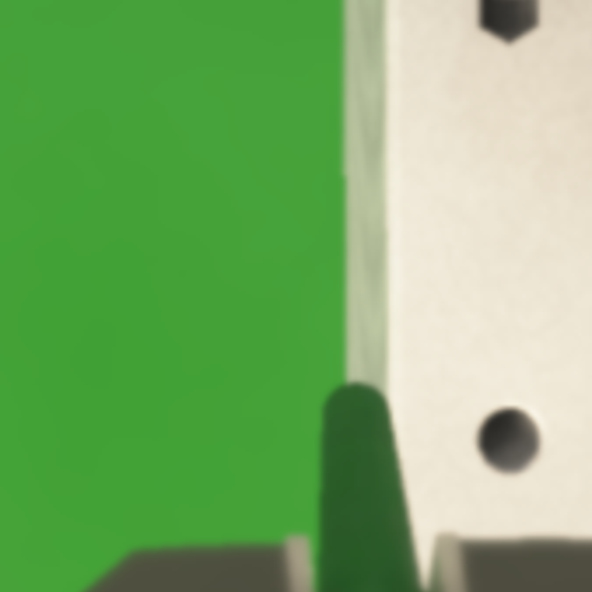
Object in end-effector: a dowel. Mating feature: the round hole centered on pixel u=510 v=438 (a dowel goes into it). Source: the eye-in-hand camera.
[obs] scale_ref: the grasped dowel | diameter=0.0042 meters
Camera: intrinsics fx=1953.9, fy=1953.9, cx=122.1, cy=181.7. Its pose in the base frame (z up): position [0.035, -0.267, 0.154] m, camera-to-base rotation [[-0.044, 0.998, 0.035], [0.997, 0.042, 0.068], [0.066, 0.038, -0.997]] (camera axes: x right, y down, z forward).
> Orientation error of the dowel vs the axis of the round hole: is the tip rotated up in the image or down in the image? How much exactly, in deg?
1° up
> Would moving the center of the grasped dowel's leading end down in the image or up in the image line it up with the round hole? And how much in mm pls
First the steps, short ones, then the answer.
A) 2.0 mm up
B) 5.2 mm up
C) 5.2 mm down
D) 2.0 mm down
Tip at [356, 416], round hole at [510, 438]
Gap along the axis ≈ 21.9 mm
Pushed straight in, it lands at [299, 367]
Its miss has a component of 73.3 px up in the image
Scale that way ≈ 13.98 px/mm
Offset = 73.3 / 13.98 = 5.2 mm
Answer: C
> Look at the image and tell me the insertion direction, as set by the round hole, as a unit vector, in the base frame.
[0.00, 0.00, -1.00]
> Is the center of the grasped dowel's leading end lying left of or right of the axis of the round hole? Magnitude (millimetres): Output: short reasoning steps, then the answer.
Tip at [356, 416], round hole at [510, 438]
Gap along the axis ≈ 21.9 mm
Pushed straight in, it lands at [299, 367]
Its miss has a component of 211.8 px left
Scale that way ≈ 13.89 px/mm
Offset = 211.8 / 13.89 = 15.2 mm
Answer: 15.2 mm left
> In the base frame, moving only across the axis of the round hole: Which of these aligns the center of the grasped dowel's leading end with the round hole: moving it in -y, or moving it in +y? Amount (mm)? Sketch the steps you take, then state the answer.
Move right ≈ 15.3 mm, along [-0.04, 1.00, 0.00]
Move down in the image ≈ 5.2 mm, along [1.00, 0.04, 0.00]
y: 15.3 × 1.0 + 5.2 × 0.04 = 15.5 mm
Answer: 15.5 mm +y
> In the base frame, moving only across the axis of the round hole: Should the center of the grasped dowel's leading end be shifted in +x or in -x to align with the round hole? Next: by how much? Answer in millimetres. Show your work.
Move right ≈ 15.3 mm, along [-0.04, 1.00, 0.00]
Move down in the image ≈ 5.2 mm, along [1.00, 0.04, 0.00]
x: 15.3 × -0.04 + 5.2 × 1.0 = 4.6 mm
Answer: 4.6 mm +x
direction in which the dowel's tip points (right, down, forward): [0.11, -0.05, 0.99]
